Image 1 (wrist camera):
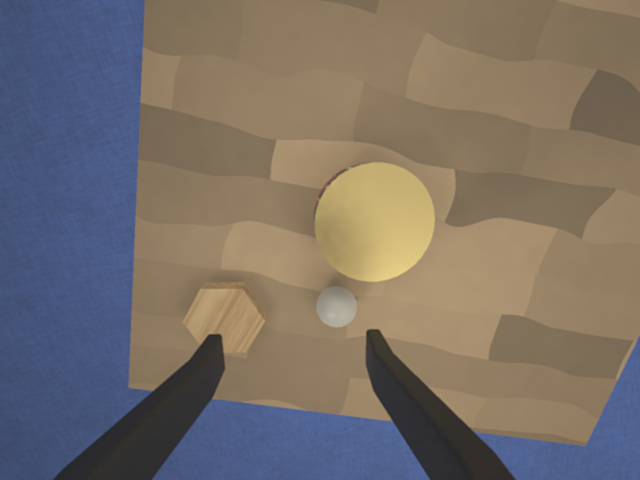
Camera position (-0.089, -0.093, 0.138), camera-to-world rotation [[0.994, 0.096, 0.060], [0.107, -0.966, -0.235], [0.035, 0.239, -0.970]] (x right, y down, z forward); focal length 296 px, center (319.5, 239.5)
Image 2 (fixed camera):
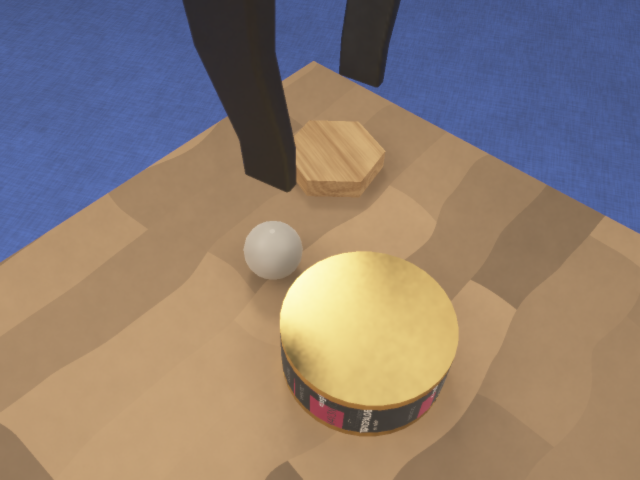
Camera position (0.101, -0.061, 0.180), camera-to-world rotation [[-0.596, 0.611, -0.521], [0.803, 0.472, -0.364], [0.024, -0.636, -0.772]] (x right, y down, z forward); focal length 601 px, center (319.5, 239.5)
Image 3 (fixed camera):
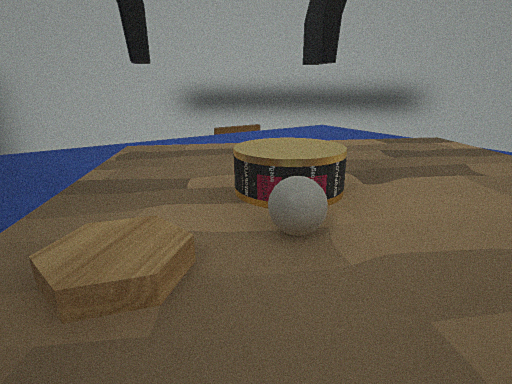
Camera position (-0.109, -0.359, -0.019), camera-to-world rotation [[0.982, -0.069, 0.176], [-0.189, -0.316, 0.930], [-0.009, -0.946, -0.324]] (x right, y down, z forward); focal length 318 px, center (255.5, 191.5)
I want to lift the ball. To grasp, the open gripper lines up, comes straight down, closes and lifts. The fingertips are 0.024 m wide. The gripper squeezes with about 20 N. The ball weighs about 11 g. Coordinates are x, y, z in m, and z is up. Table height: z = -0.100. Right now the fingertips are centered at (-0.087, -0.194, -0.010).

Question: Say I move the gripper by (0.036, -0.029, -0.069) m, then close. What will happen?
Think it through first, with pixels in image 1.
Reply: Open fingertips: (290, 335) and (387, 332)
Their height above the table: 0.021 m
Way in: clear.
The fingers overlap it by 0.008 m from their tips.
They meet a corner or a slope.
That's too steep for friction to hold.
Answer: It slips out as the fingers close.

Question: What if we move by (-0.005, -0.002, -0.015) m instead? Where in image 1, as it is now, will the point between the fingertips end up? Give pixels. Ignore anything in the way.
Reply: (287, 337)

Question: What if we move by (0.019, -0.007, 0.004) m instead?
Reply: (327, 367)

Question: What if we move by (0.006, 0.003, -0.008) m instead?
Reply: (305, 338)

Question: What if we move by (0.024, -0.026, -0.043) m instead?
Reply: (327, 348)
